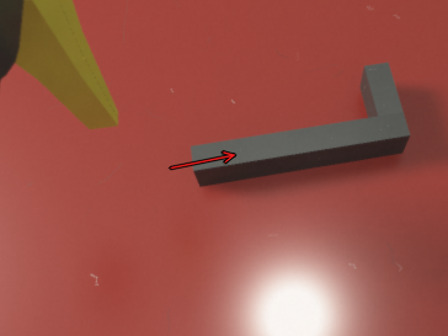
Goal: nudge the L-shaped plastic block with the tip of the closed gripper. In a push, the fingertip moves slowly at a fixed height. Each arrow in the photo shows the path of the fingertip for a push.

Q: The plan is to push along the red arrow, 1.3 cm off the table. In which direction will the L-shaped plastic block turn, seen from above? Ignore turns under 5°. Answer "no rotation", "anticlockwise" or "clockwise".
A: no rotation
